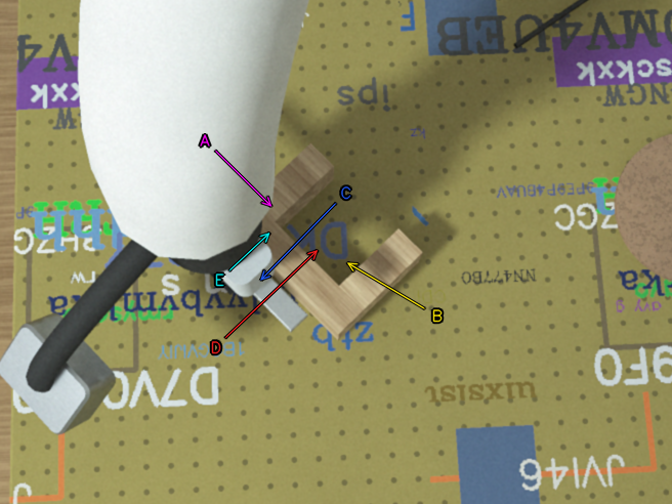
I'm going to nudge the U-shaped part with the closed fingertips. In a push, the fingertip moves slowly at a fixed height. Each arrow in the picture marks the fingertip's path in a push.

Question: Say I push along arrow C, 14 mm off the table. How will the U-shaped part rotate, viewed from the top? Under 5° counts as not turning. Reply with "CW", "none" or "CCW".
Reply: CCW
